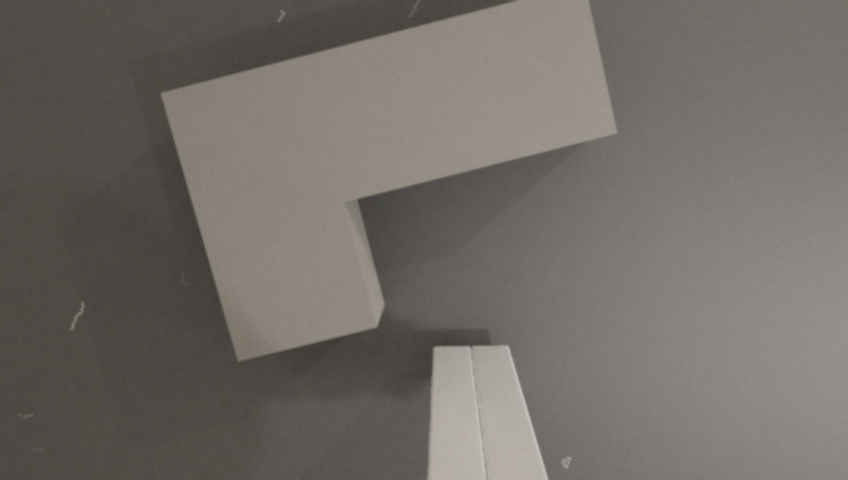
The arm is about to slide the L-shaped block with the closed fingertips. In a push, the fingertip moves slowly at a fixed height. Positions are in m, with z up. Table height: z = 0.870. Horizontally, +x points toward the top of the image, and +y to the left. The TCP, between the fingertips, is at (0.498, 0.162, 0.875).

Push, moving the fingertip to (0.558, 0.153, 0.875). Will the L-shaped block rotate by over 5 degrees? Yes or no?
Yes
